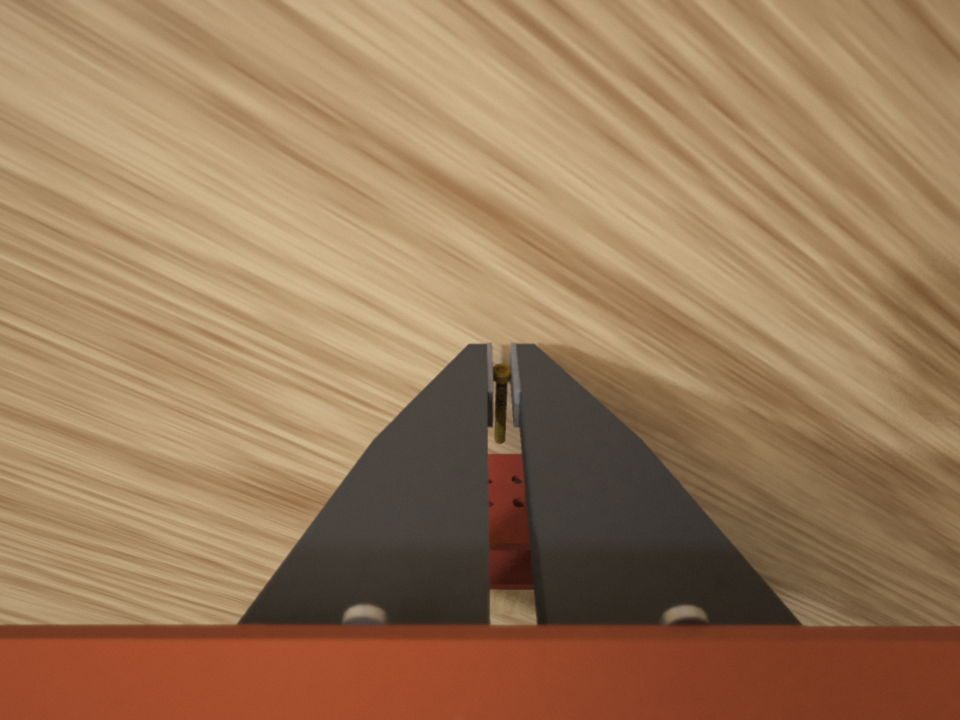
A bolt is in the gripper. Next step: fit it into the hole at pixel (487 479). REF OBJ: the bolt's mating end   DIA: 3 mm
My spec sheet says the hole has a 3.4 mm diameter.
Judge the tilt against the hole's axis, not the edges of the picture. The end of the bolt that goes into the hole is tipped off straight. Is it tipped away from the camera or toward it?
away

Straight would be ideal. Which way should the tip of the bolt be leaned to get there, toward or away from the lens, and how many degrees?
Toward the lens, 9°

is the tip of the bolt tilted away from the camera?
yes

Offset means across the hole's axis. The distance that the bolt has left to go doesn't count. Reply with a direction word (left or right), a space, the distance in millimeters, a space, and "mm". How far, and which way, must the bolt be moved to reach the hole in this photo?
left 3.2 mm

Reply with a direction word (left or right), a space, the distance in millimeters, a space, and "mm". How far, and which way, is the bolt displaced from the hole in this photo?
right 3.2 mm
